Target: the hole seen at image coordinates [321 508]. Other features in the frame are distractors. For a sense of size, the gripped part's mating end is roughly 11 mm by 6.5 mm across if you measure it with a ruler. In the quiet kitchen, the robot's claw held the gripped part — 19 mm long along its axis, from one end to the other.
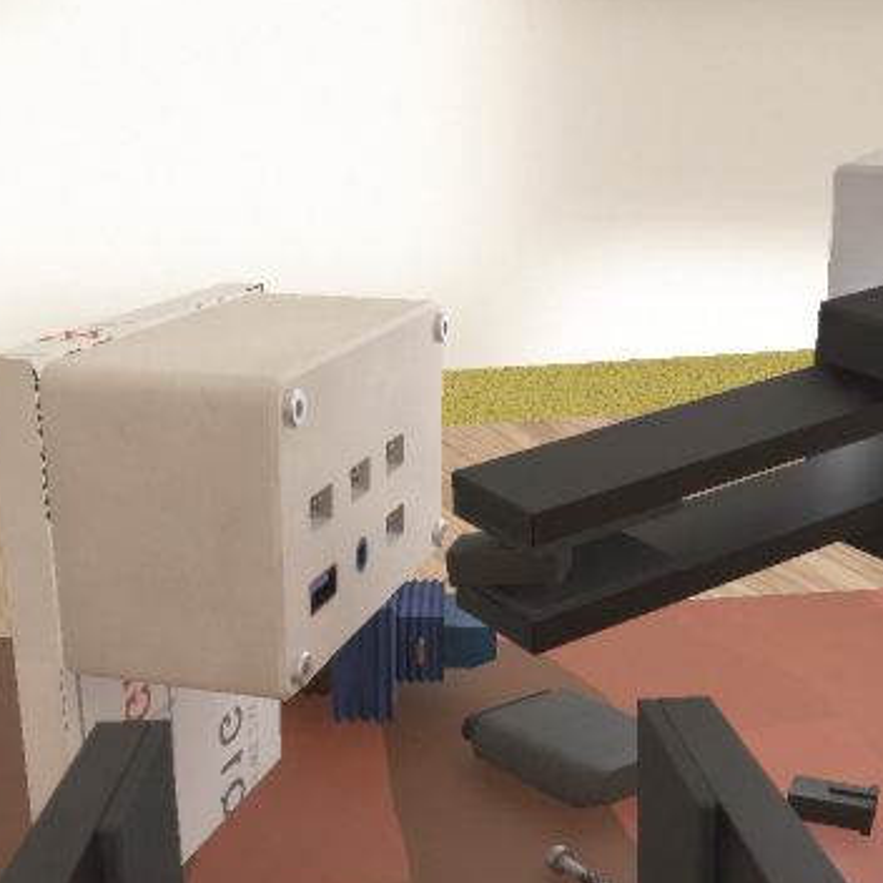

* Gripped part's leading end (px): (454, 559)
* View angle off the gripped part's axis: 73°
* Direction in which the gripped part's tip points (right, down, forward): [-0.95, 0.02, 0.31]
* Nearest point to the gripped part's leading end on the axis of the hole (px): (454, 520)
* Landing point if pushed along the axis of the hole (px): (322, 547)
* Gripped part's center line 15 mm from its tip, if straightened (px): (540, 567)
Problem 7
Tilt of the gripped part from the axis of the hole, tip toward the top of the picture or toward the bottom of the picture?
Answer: Down
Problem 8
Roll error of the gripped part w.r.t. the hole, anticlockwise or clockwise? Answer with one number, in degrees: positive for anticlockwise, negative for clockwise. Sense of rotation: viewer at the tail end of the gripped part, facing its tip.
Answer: 2
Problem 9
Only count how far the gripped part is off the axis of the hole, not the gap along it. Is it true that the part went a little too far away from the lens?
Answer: Yes
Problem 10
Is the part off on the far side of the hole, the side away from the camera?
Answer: Yes
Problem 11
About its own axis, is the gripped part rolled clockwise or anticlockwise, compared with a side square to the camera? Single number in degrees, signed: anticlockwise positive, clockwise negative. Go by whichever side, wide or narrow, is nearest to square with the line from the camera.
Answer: 18
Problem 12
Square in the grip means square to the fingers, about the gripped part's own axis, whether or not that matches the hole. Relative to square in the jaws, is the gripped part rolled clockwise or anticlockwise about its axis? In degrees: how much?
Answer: Clockwise, 6°
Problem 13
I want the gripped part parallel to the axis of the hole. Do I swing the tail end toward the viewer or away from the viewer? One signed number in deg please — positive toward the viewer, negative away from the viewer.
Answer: -2
